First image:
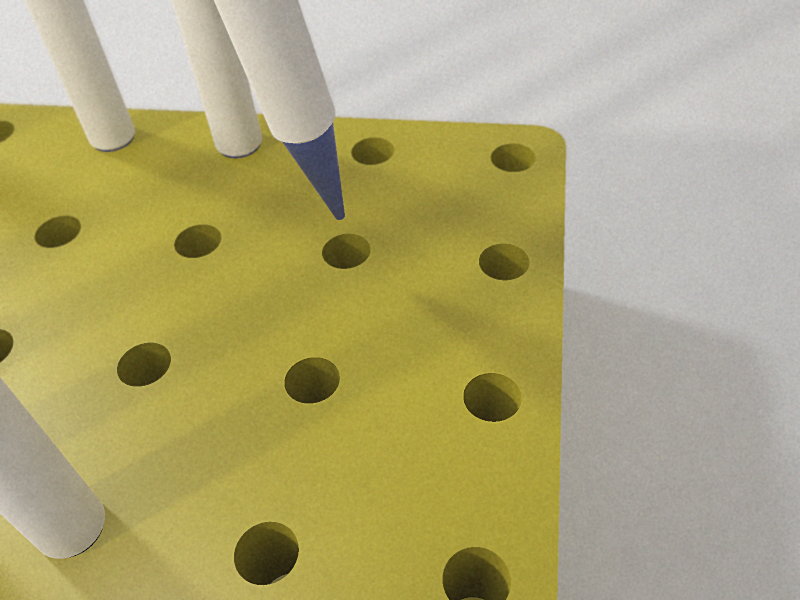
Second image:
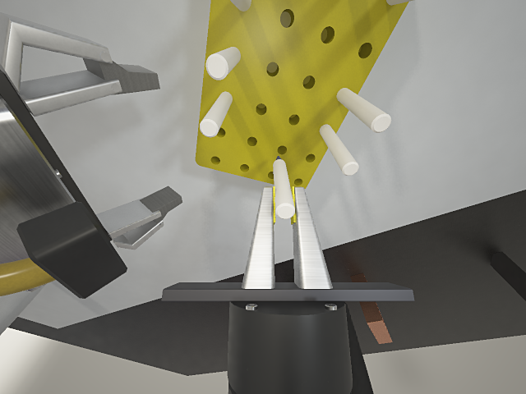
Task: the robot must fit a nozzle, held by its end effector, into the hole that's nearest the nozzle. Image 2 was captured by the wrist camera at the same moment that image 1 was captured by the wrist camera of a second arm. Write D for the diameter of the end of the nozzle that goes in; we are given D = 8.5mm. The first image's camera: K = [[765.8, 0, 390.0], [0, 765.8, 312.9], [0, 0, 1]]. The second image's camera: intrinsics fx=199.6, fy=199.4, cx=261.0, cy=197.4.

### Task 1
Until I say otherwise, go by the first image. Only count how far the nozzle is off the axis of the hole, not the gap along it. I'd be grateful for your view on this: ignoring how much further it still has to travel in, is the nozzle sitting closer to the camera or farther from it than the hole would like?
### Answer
closer

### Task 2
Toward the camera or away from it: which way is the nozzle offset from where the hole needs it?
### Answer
Toward

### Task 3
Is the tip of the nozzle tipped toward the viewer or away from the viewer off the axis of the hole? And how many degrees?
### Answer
away, 1°

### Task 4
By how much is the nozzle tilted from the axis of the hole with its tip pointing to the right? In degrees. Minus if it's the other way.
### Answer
9

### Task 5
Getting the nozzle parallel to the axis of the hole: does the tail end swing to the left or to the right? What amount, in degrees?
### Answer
right, 9°
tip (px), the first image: [340, 216]
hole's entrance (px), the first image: [346, 250]
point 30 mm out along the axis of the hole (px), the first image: [324, 115]
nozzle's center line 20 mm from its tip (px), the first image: [304, 123]
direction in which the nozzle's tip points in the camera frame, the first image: [0.21, 0.59, 0.78]
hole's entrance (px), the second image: [282, 150]
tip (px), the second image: [278, 156]
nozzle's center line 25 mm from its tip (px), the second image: [279, 167]
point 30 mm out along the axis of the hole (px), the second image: [284, 166]
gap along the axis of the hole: 12.8 mm
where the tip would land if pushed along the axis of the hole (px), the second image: [277, 150]
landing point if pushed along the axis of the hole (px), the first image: [348, 268]
